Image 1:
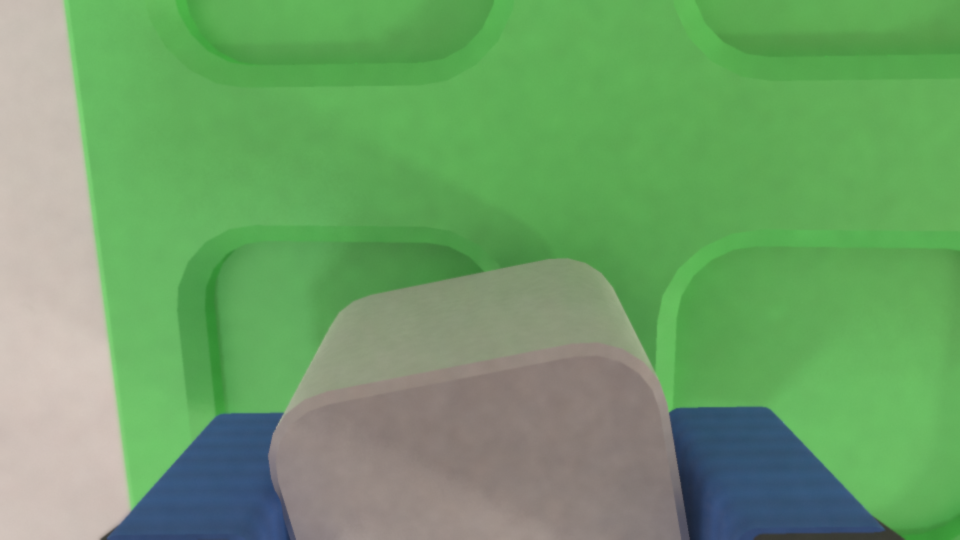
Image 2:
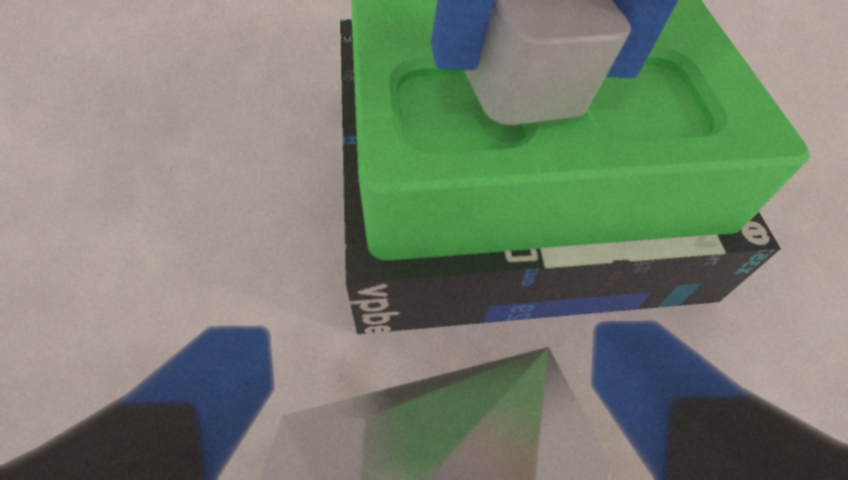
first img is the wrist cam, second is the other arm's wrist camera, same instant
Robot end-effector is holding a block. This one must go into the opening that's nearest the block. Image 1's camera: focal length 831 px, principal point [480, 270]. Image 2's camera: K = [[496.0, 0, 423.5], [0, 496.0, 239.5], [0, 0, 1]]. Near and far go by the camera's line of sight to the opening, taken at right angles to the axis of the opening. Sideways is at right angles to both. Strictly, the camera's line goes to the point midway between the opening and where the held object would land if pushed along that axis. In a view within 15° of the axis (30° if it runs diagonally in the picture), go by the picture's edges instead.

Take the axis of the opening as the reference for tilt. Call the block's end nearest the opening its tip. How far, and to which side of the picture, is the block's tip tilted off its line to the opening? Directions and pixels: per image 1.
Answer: 6.6° to the left
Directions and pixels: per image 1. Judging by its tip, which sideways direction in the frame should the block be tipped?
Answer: Right
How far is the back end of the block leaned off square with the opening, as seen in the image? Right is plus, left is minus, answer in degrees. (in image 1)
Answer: 6.6°
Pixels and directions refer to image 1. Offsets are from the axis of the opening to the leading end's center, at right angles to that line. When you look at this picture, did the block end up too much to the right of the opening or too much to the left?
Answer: right
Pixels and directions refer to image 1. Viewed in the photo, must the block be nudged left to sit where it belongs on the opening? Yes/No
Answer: Yes
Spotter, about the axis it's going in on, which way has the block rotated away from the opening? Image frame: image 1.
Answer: Counterclockwise
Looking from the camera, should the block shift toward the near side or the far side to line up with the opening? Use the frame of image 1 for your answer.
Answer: Far side
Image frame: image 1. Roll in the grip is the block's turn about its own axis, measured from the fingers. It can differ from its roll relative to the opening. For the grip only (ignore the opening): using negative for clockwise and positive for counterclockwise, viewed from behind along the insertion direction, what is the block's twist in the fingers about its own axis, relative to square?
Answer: 11.0°
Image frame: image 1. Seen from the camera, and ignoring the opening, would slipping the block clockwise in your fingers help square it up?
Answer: Yes
